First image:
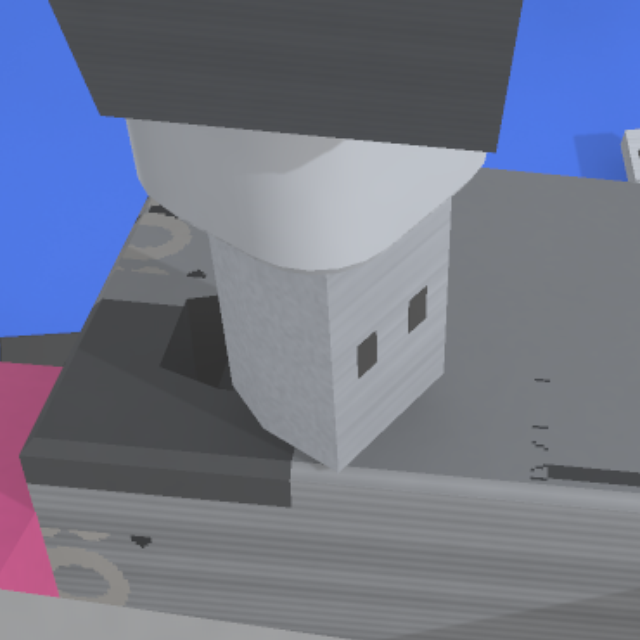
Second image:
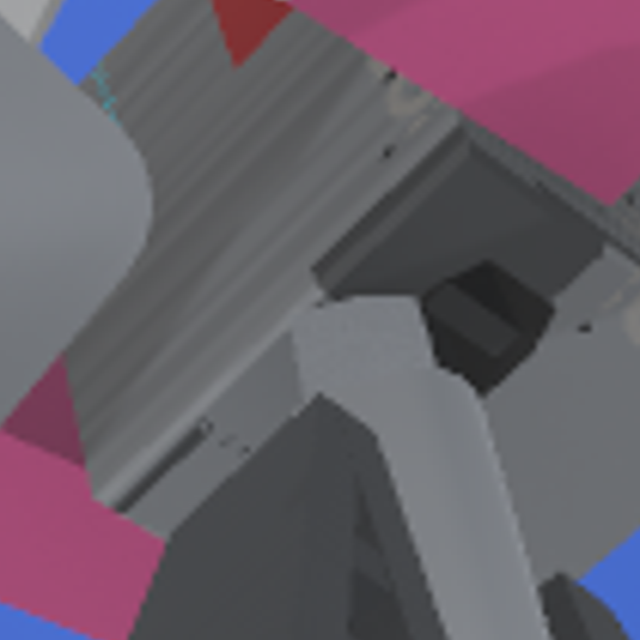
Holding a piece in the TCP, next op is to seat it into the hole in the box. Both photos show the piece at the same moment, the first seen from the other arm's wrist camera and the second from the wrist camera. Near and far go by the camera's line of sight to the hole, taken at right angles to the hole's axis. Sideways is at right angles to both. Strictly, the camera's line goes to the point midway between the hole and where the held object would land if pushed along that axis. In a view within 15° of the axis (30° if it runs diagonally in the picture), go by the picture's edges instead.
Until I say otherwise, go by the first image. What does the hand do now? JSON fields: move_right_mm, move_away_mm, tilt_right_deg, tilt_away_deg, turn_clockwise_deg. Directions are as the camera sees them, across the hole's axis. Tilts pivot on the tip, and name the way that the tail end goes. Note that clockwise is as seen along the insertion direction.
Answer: {"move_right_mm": -3.7, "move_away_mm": 5.5, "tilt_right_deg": 2, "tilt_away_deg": 8, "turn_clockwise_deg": -31}
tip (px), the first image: [331, 389]
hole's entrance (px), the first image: [251, 339]
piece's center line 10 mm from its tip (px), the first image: [320, 211]
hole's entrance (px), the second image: [475, 328]
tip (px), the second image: [367, 352]
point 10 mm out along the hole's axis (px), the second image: [519, 430]
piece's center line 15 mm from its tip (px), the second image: [399, 493]
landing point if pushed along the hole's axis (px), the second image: [363, 343]
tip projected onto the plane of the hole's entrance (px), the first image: [331, 404]
